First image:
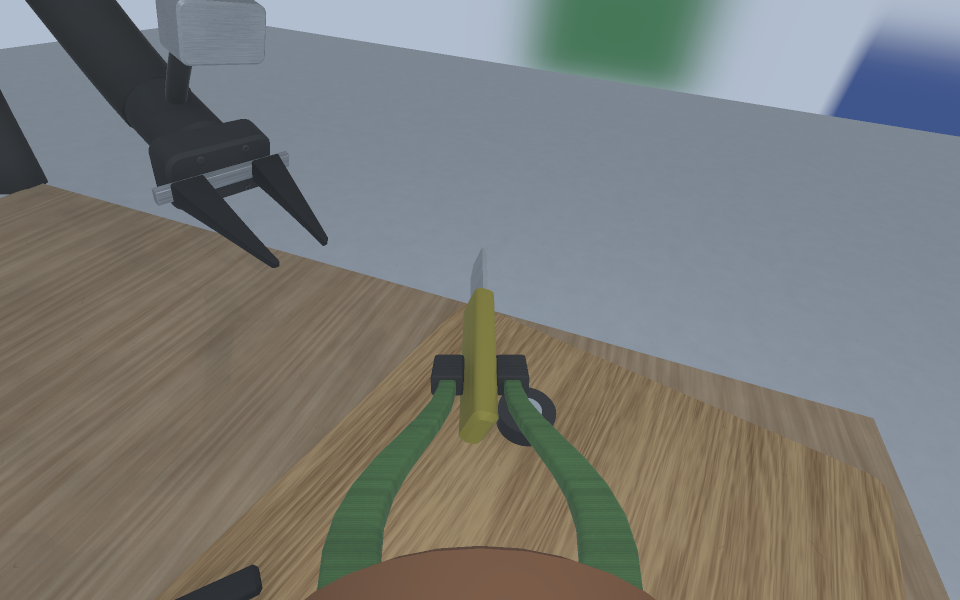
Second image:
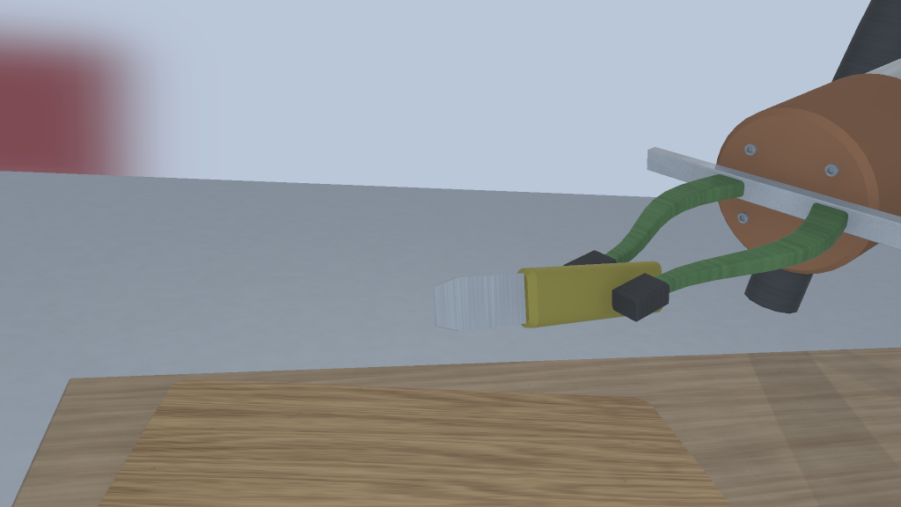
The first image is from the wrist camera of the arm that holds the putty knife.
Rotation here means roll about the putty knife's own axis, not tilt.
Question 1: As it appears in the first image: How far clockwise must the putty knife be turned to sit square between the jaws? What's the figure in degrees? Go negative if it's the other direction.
-22
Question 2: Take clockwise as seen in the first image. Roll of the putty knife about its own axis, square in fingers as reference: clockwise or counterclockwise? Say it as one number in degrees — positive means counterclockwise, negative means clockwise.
-22
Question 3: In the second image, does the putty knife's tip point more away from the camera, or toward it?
Toward
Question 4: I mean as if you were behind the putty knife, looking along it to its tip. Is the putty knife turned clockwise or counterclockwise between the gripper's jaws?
Clockwise
